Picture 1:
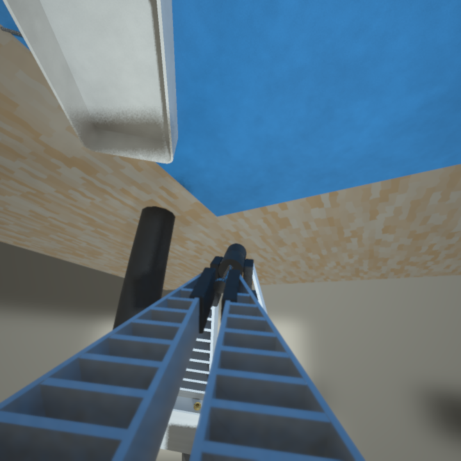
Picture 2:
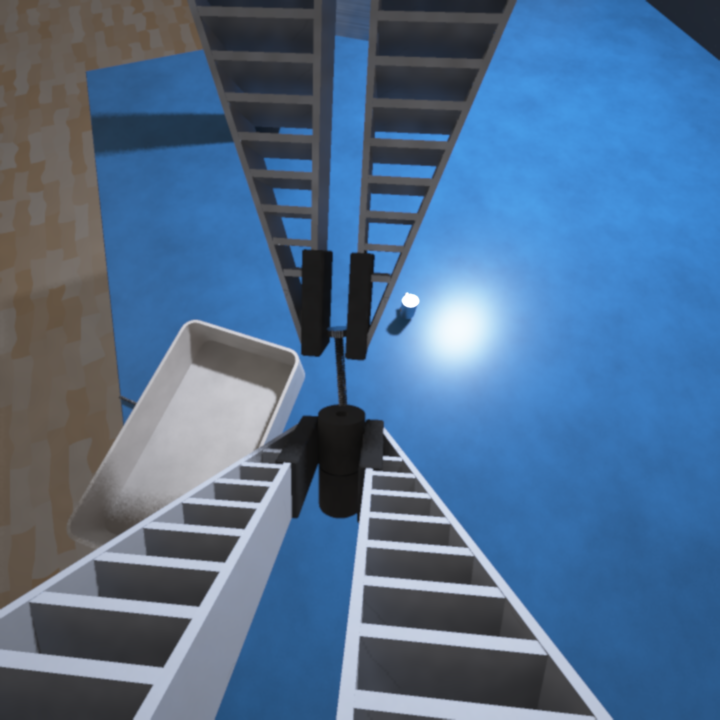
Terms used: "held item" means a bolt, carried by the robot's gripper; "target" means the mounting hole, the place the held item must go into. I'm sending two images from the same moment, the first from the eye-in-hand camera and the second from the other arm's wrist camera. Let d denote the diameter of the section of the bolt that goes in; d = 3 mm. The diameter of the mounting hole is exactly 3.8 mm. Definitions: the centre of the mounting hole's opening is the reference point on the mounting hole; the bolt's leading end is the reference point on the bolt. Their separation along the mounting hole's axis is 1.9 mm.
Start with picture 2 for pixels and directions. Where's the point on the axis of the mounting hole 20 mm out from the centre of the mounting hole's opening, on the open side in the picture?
(342, 352)

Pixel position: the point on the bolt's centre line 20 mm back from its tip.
(339, 343)

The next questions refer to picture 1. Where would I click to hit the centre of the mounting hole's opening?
(230, 270)

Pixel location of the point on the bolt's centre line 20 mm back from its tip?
(222, 282)

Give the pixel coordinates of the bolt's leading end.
(230, 267)

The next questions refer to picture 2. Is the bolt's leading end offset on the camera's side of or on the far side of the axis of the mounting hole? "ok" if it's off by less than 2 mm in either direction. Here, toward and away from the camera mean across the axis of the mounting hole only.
Far side

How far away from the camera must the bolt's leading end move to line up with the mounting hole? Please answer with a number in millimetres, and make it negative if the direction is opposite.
-2.9

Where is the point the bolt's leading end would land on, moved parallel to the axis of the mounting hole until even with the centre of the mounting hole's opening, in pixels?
(342, 409)

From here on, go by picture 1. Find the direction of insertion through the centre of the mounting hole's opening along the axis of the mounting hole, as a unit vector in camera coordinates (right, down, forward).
[0.13, -0.23, 0.97]

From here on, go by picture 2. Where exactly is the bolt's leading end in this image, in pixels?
(343, 404)

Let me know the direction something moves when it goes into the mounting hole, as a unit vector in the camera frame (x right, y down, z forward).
[-0.03, 0.96, 0.29]

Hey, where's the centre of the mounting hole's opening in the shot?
(341, 413)

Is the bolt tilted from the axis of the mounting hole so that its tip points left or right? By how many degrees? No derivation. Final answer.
Right, 4°

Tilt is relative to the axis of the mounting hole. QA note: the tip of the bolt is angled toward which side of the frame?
Right

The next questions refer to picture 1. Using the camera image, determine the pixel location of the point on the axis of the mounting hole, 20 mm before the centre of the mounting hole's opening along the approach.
(225, 286)

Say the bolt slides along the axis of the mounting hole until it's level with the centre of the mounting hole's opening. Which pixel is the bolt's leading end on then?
(230, 266)

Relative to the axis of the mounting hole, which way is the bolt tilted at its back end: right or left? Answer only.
Left

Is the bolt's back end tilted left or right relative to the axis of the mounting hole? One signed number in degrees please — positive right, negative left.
-4
